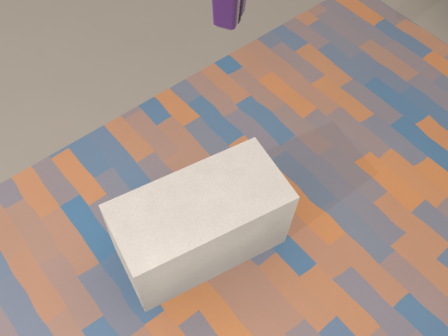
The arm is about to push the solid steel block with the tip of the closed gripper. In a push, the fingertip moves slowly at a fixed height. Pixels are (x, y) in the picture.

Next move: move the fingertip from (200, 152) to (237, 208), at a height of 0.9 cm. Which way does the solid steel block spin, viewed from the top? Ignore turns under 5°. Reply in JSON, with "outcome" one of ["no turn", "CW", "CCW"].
{"outcome": "CW"}
